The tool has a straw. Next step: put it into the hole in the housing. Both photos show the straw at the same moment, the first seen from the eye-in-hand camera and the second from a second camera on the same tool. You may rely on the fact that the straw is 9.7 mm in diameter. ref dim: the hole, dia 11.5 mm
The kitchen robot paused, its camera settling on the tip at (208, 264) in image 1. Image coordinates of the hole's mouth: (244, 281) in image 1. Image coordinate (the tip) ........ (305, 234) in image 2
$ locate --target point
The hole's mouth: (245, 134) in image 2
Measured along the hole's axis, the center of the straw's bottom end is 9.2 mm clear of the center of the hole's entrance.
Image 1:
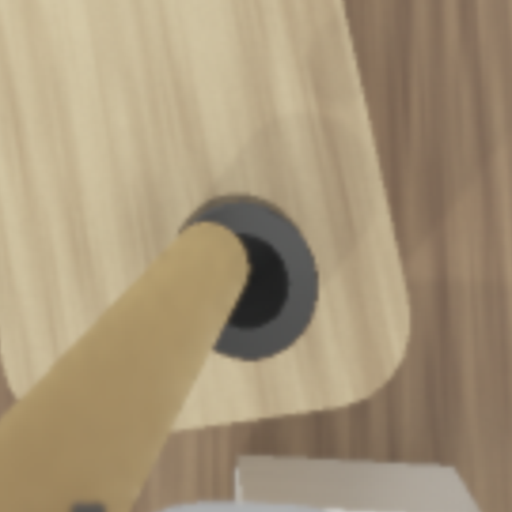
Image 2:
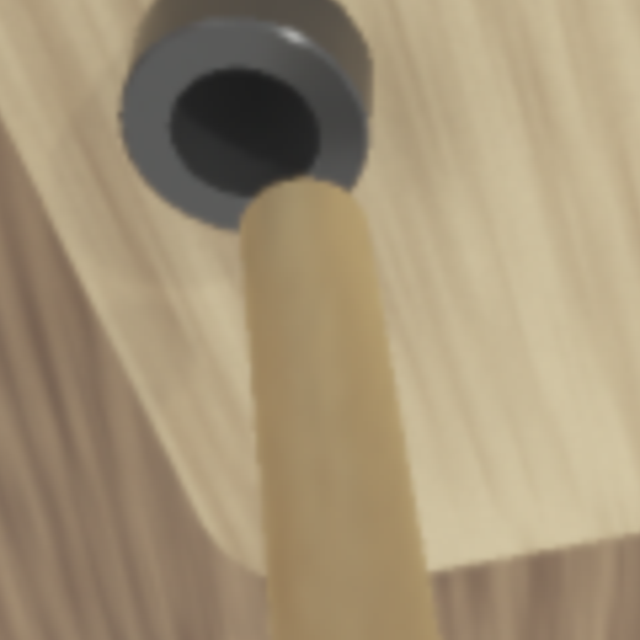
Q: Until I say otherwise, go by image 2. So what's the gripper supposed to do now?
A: Tilt the straw's rear end 7° left, pivoting on its tip. Shift the straw 5 mm left and 2 mm closer to the camera. Then push it straight in.
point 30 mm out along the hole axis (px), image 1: (256, 333)
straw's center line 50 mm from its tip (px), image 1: (142, 356)
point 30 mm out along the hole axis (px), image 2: (206, 375)
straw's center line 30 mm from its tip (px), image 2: (337, 499)
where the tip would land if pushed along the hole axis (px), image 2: (312, 168)
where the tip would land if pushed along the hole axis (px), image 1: (207, 251)
